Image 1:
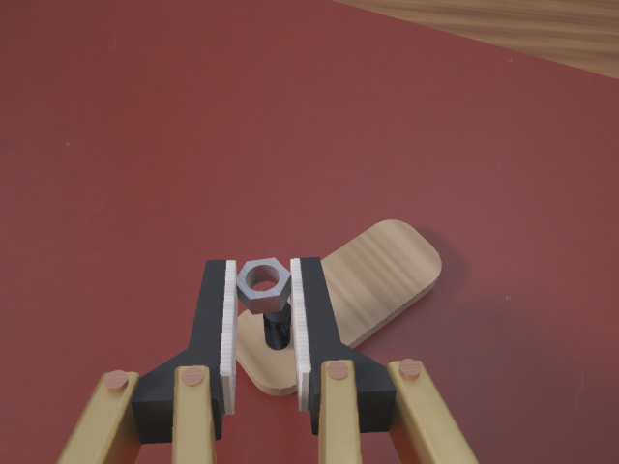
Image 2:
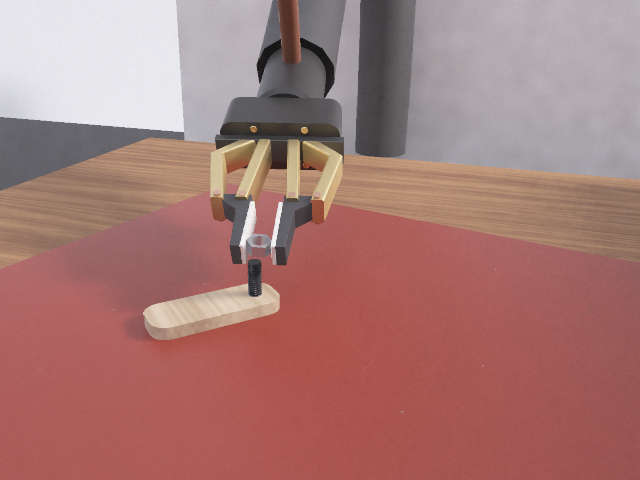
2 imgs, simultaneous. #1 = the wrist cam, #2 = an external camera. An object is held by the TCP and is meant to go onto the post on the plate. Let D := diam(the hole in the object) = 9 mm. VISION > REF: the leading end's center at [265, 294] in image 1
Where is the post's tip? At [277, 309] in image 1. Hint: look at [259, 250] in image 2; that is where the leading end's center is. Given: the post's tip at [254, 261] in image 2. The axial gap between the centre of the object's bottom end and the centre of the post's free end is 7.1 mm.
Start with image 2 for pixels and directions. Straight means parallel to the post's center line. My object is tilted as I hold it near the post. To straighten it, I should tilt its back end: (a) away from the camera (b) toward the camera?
a
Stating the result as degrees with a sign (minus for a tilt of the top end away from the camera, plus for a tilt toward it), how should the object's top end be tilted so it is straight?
-13°
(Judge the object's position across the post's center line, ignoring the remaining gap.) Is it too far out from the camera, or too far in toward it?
Too far in toward the camera, 1.7 mm.
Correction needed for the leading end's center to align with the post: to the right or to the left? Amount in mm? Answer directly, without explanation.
Left, 2.7 mm
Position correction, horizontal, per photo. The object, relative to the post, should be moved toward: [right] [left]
Left
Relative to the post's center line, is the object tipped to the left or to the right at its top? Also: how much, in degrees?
Right, 3°
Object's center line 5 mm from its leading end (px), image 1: [263, 282]
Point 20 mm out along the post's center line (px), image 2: [253, 227]
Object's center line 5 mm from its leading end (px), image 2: [259, 243]
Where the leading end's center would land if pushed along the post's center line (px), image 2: [259, 262]
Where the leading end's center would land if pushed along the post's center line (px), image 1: [266, 306]
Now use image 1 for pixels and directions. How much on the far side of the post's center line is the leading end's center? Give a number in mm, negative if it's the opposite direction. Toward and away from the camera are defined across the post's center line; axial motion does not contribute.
1.3
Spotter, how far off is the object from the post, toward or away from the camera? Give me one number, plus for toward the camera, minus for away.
-1.3 mm
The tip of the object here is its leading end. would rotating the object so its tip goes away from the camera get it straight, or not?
yes
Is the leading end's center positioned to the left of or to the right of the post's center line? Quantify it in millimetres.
Left, 3.0 mm
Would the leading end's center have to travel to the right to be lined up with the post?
Yes
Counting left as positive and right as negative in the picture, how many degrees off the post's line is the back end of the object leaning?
4°
